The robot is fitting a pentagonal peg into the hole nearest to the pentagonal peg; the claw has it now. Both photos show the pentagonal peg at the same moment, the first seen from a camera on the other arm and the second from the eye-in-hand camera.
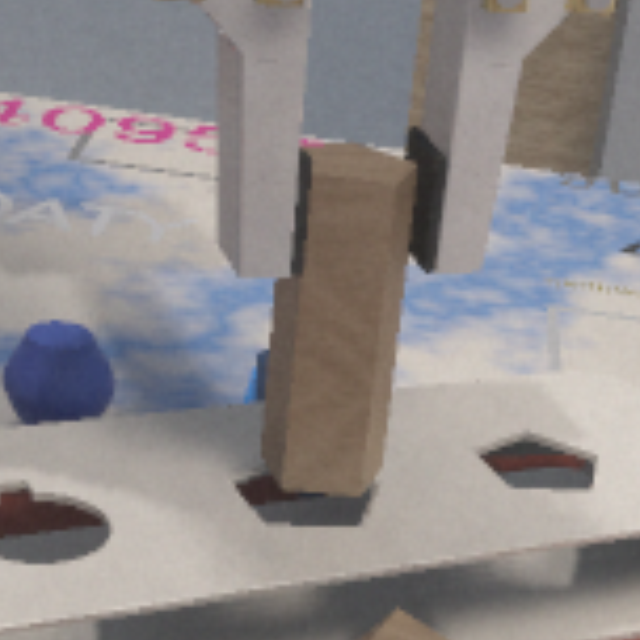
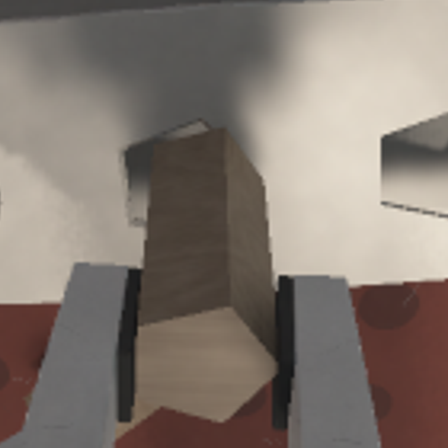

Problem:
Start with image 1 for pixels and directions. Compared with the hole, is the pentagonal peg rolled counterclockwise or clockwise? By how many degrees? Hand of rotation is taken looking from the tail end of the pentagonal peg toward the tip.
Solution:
clockwise, 7 degrees
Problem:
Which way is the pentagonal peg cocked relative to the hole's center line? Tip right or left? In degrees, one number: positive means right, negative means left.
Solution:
0
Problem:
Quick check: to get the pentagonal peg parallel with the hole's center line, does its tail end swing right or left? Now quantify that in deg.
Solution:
0 degrees
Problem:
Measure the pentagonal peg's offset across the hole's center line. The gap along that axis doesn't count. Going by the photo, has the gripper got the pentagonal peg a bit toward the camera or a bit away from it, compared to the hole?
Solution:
A bit away from the camera, 4.1 mm.
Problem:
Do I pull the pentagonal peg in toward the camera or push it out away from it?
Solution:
Pull it in toward the camera, 4.1 mm.
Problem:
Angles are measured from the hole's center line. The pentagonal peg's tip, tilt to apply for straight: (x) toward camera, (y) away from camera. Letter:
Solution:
y
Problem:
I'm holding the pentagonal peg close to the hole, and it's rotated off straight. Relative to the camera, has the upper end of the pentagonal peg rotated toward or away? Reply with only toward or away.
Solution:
away
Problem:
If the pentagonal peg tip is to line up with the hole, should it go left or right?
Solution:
left
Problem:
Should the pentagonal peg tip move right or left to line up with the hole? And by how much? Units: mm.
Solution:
left, 2.2 mm
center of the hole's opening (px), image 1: [306, 492]
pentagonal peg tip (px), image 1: [321, 470]
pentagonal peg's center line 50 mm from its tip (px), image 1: [350, 192]
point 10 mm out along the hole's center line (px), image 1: [311, 441]
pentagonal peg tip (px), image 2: [203, 178]
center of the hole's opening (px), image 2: [184, 184]
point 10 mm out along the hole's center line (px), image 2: [182, 212]
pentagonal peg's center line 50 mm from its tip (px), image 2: [201, 345]
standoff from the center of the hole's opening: 2.6 mm
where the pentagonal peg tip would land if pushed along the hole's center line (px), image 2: [203, 171]
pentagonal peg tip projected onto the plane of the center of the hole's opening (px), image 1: [320, 483]
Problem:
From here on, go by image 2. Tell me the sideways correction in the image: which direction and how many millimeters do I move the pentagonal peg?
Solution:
Left, 3.5 mm
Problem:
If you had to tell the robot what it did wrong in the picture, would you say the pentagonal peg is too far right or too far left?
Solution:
I'd say it's too far right.
